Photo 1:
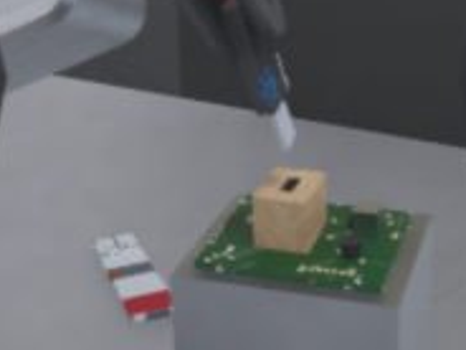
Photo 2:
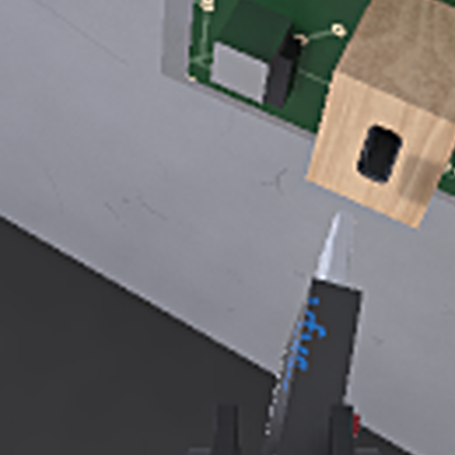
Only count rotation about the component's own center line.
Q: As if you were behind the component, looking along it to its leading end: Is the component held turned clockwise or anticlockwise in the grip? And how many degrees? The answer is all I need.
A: Clockwise, 14°
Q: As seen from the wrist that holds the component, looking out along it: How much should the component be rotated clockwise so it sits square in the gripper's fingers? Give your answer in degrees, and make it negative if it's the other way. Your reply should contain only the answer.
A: -14
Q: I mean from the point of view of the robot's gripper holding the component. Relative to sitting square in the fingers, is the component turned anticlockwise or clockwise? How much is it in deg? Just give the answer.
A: Clockwise, 14°
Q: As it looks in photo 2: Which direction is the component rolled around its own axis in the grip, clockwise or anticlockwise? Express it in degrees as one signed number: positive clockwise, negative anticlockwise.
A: 14
